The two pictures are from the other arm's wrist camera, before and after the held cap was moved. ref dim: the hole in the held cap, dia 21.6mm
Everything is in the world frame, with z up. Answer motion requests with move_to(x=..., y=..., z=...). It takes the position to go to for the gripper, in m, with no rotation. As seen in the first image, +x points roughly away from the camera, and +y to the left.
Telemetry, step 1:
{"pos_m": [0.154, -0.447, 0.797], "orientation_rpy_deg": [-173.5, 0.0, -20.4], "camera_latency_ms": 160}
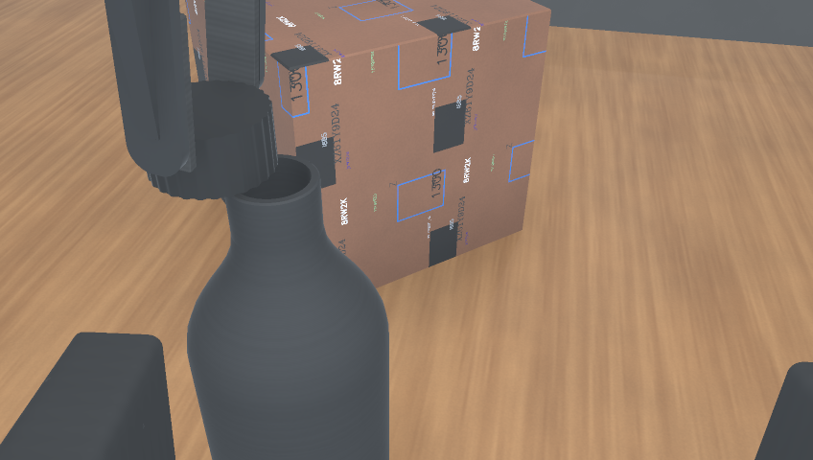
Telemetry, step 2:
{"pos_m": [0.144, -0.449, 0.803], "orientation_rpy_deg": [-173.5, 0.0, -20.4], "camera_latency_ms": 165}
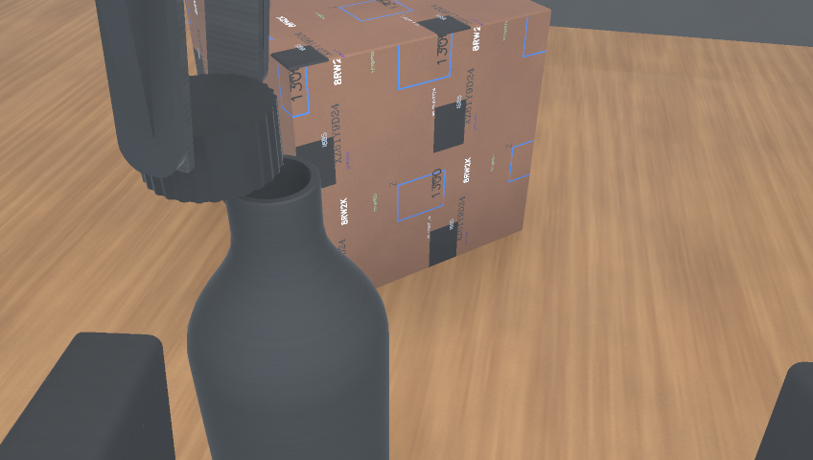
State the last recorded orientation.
[-173.5, 0.0, -20.4]
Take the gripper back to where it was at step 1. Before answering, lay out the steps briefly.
Now at [0.144, -0.449, 0.803]
Move by [0.010, 0.002, -0.006]
x: 0.144 + 0.010 = 0.154
y: -0.449 + 0.002 = -0.447
z: 0.803 - 0.006 = 0.797
=> move_to(x=0.154, y=-0.447, z=0.797)
